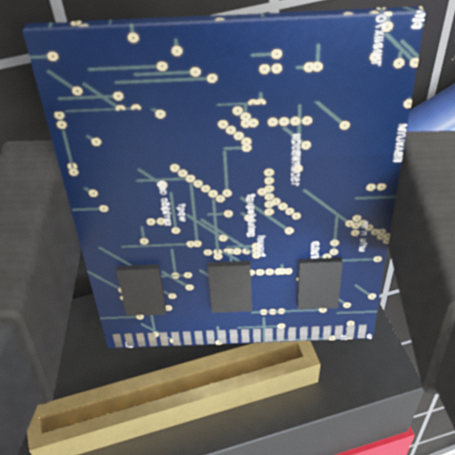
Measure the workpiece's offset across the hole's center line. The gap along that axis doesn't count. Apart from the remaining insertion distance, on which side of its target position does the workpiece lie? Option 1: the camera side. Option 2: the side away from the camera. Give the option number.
2
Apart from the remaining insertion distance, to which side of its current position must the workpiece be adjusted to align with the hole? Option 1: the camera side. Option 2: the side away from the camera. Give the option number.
1
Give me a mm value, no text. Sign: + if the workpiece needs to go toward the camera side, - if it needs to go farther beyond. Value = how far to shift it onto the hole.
3.7
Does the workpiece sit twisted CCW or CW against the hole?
It sits twisted 16° CW.
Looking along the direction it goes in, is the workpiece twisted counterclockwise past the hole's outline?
No.
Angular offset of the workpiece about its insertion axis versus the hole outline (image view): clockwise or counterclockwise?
clockwise
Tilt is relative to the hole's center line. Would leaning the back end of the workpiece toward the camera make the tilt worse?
No
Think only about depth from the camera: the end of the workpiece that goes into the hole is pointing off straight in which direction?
Toward the camera
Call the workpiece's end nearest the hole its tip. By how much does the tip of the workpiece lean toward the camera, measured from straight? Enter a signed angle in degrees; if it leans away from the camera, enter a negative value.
7°
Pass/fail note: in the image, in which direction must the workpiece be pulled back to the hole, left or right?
Left
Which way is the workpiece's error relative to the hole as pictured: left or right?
Right
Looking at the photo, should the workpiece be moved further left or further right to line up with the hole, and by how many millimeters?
Further left, 12.4 mm
